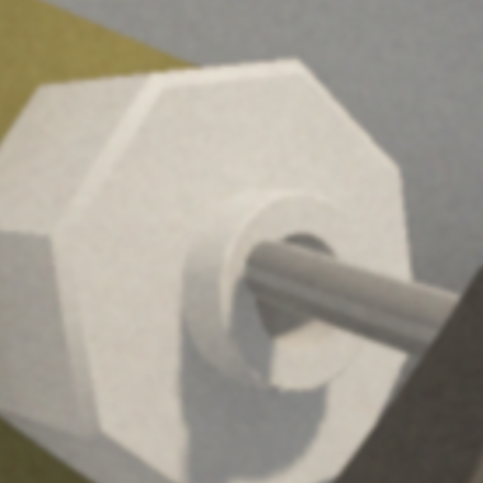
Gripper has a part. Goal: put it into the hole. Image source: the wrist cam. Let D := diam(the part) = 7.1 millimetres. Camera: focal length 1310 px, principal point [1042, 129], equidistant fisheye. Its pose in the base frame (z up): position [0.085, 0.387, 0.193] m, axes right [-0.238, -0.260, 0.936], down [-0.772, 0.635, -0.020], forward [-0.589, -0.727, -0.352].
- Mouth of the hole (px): [301, 292]
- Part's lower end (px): [269, 269]
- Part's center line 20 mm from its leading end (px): [358, 300]
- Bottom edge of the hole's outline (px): [298, 351]
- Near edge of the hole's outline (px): [255, 288]
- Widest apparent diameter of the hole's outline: 119 px
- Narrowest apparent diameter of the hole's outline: 90 px
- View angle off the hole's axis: 37°
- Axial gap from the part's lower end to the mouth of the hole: 2 mm
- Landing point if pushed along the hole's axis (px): [257, 268]
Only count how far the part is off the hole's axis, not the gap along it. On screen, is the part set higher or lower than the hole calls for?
higher
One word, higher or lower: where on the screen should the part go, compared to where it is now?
lower
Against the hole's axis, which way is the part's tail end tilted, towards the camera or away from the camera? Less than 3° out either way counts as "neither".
Towards
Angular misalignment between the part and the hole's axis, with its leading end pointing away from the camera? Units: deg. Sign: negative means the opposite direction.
6
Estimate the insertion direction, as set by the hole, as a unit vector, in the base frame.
[0.00, 0.00, -1.00]
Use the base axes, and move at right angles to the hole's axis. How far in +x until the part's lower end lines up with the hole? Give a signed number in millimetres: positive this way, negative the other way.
-7
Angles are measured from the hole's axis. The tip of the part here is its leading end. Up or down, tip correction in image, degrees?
Down 7°
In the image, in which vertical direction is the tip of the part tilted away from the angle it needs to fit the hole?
Up
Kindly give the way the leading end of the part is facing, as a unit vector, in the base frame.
[0.01, -0.16, -0.99]
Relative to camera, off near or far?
Near
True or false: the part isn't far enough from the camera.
True
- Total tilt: 9°
